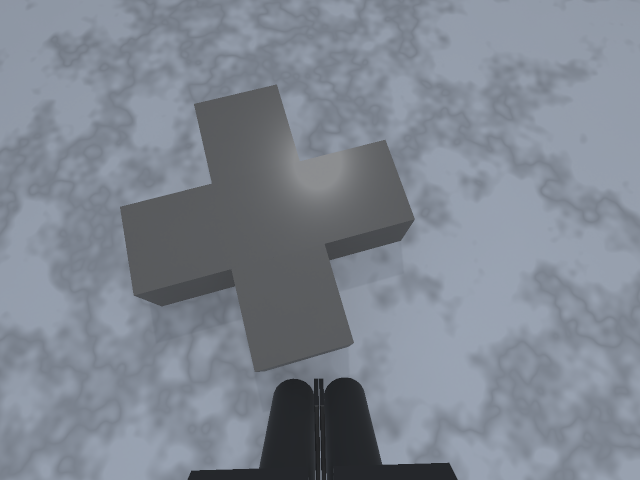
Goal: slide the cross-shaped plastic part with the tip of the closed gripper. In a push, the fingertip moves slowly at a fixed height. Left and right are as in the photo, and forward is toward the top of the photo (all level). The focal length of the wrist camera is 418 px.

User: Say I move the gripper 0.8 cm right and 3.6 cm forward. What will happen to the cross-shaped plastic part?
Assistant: It slides, and turns counterclockwise by about 15° (seen from above).

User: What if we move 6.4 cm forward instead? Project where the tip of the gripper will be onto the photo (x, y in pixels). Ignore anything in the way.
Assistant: (319, 216)
